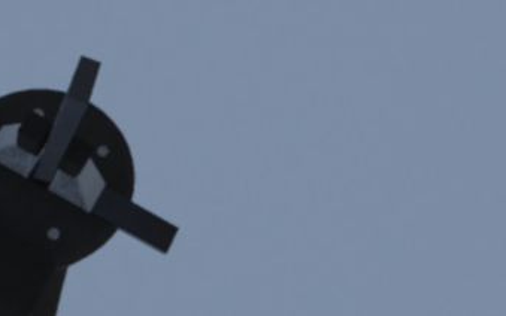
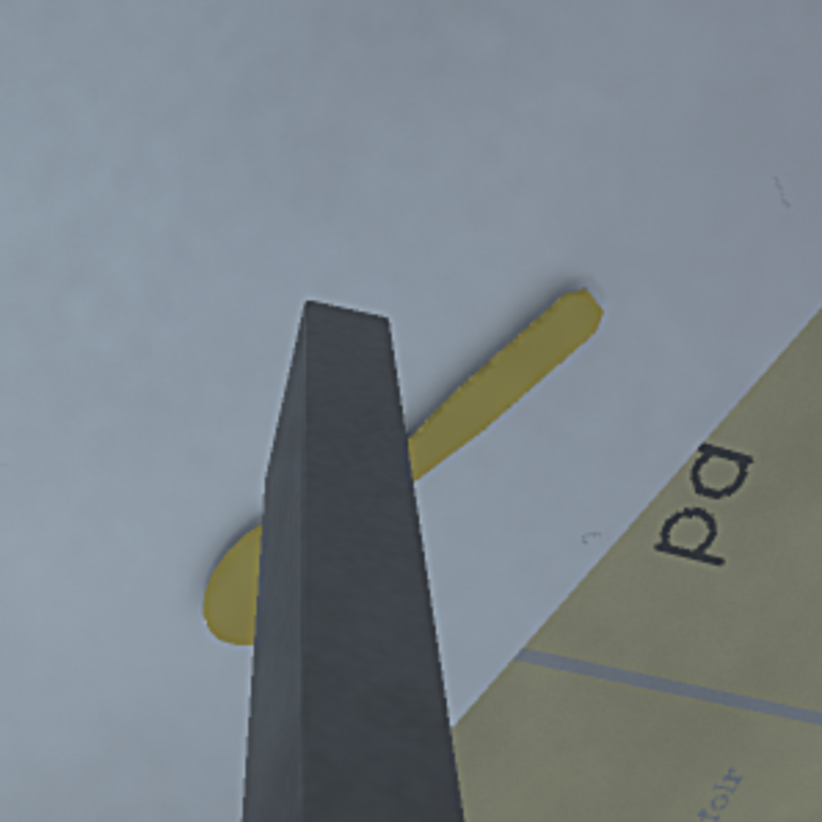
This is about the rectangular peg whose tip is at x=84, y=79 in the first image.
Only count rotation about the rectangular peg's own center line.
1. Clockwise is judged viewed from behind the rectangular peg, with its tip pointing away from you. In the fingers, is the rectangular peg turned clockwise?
Yes

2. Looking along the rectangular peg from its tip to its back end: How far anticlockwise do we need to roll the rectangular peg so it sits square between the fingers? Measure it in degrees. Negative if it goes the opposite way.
-14

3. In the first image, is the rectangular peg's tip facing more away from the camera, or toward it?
Toward

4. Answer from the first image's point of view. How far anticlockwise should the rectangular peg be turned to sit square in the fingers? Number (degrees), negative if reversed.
-14

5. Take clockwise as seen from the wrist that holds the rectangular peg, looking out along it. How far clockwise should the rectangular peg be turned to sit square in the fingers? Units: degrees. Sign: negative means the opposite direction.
-14
